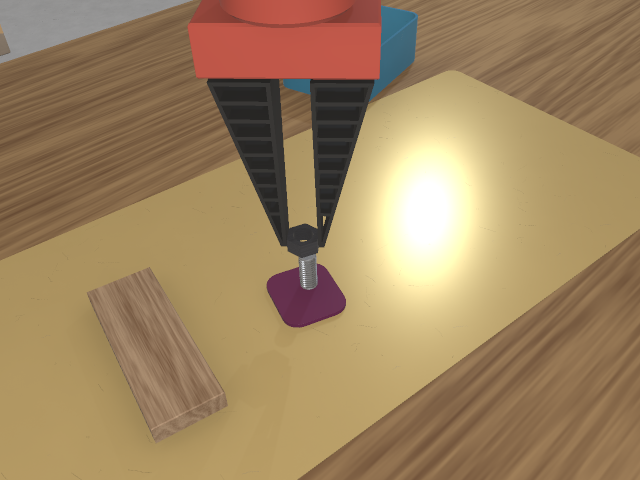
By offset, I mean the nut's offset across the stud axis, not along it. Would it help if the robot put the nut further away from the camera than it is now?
Yes
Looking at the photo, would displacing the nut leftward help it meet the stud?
No
